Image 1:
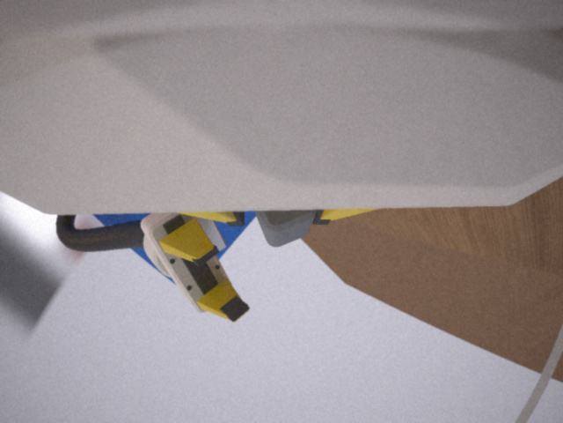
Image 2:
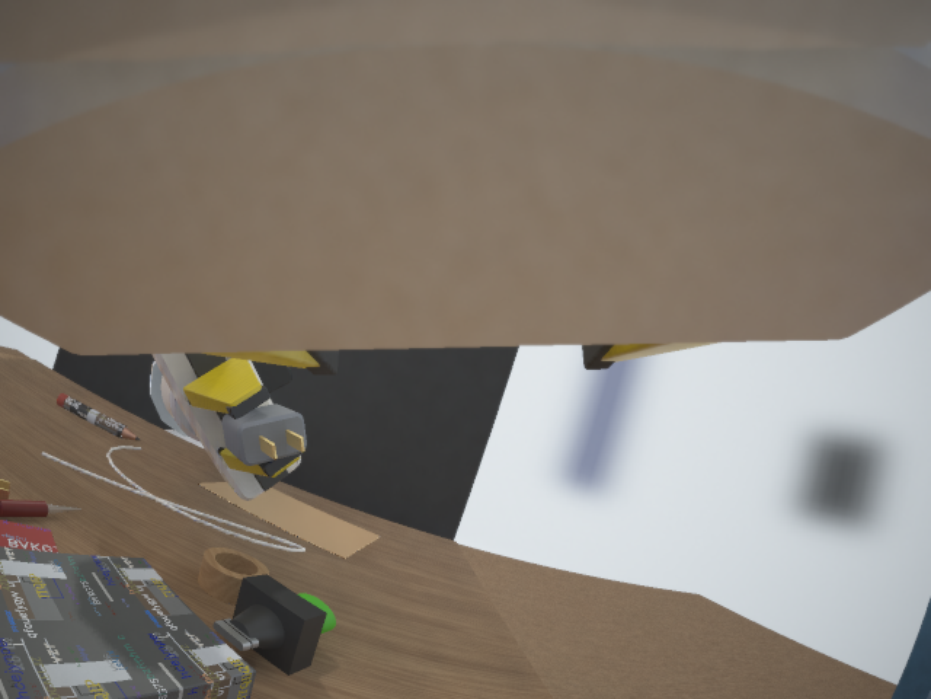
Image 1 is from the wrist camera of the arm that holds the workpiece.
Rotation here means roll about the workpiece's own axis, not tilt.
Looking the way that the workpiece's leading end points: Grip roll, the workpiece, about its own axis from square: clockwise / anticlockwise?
Anticlockwise
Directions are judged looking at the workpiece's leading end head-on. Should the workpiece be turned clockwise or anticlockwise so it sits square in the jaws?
Anticlockwise
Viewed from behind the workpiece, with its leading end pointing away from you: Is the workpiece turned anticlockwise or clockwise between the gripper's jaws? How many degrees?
21 degrees anticlockwise
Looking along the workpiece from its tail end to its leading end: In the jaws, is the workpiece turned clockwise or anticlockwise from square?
Anticlockwise
